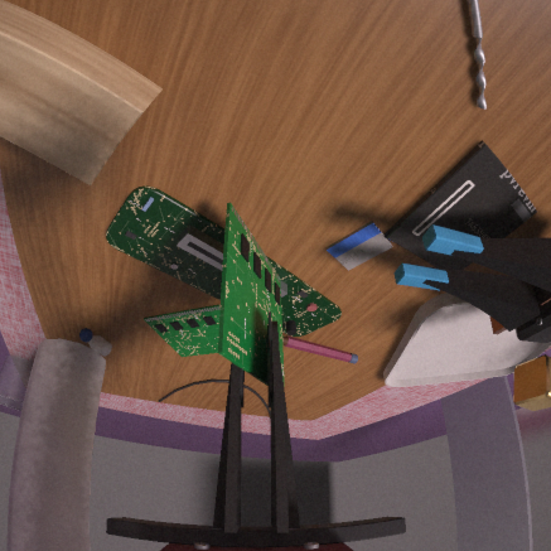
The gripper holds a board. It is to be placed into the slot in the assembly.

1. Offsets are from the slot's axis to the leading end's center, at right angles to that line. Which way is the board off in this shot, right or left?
It's off to the right.
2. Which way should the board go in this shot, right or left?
It should go left.
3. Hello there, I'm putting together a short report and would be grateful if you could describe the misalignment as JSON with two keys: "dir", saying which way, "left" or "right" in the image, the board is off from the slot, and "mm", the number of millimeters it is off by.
{"dir": "right", "mm": 10.7}
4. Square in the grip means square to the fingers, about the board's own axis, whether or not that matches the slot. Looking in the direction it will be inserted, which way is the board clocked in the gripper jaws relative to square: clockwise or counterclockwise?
Counterclockwise
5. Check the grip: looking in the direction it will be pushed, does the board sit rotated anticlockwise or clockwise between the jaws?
It sits rotated anticlockwise between the jaws.
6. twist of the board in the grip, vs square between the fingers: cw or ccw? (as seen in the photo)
ccw
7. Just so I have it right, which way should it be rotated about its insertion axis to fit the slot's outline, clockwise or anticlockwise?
Anticlockwise
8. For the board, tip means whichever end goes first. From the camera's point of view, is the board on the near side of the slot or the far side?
The near side.
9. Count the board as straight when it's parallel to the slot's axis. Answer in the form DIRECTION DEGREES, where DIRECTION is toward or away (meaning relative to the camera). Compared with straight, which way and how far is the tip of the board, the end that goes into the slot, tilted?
toward 6
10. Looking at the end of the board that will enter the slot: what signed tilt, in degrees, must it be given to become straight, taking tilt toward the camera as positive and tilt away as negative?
-6°
